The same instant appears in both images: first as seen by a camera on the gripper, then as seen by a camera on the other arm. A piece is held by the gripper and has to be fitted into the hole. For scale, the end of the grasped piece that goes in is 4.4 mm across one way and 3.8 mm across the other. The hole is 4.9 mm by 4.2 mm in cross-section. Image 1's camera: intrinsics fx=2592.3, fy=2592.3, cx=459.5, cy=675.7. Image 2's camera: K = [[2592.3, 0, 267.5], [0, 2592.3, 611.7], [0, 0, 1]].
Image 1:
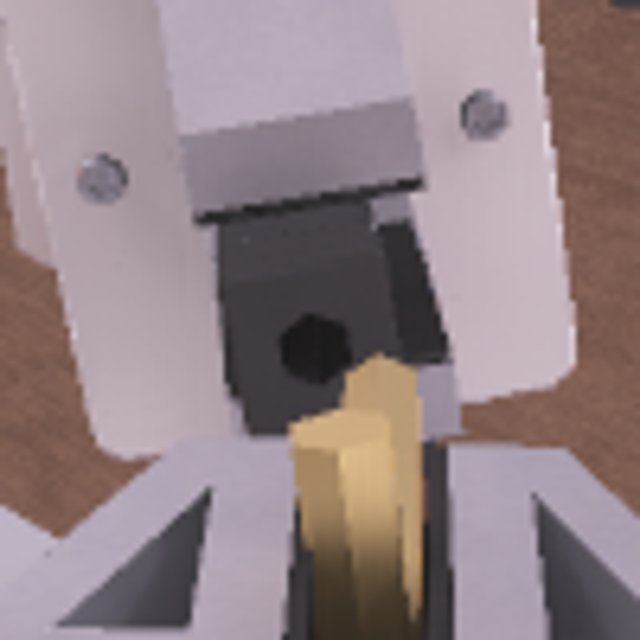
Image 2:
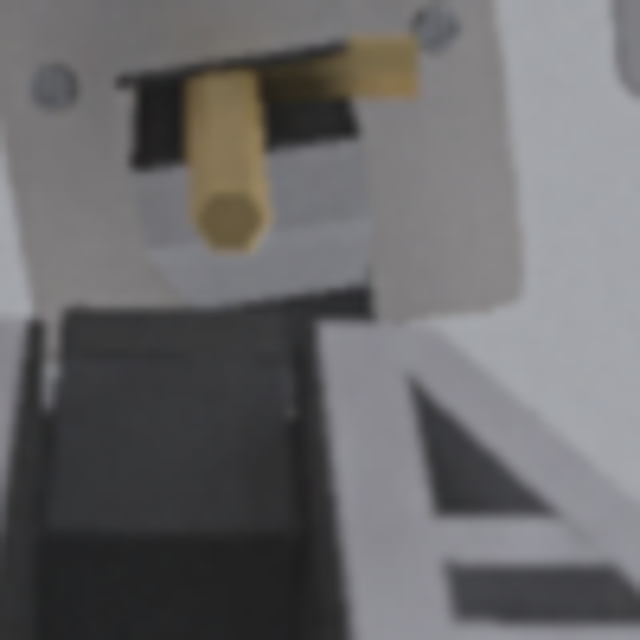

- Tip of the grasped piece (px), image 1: [382, 389]
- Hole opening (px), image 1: [315, 349]
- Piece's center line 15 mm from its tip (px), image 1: [379, 500]
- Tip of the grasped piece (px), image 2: [231, 220]
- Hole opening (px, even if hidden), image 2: [171, 401]
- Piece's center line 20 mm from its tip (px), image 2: [225, 133]
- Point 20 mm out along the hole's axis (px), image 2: [173, 252]
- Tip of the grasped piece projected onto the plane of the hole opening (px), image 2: [235, 341]
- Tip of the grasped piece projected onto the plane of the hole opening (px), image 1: [359, 293]

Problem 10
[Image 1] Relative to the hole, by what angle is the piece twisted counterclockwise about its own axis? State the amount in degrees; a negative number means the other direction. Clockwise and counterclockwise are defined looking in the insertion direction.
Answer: -3

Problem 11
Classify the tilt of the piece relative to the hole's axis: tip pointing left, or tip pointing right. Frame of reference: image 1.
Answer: Right

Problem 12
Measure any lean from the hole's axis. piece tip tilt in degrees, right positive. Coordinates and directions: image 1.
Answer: 5

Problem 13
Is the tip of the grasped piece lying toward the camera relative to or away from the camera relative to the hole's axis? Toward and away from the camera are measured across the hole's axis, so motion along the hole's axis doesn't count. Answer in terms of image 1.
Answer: Toward

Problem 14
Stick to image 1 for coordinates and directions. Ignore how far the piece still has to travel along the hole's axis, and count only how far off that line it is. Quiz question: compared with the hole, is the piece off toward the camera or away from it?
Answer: Toward it

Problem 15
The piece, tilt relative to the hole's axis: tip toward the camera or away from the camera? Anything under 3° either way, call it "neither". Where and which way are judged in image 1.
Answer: neither
